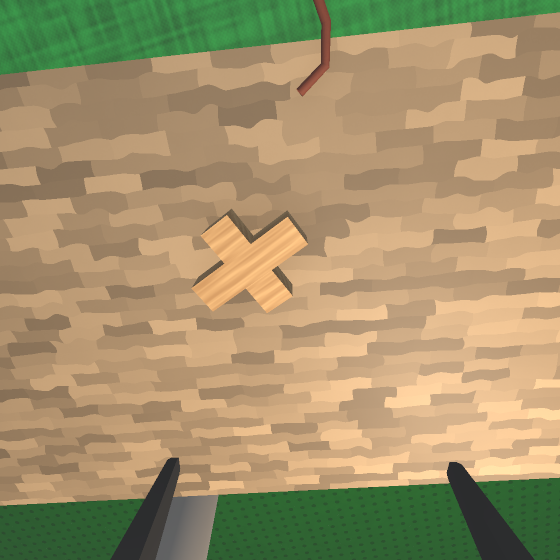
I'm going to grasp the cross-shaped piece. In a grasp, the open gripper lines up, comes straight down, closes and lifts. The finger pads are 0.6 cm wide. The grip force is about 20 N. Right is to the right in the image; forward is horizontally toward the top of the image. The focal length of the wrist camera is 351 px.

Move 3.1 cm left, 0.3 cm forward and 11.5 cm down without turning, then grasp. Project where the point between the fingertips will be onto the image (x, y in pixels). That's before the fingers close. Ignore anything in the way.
[250, 302]

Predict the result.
It slips out as the fingers close.

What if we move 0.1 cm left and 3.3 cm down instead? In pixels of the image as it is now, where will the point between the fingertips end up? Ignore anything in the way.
[305, 395]

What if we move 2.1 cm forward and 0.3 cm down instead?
[314, 408]
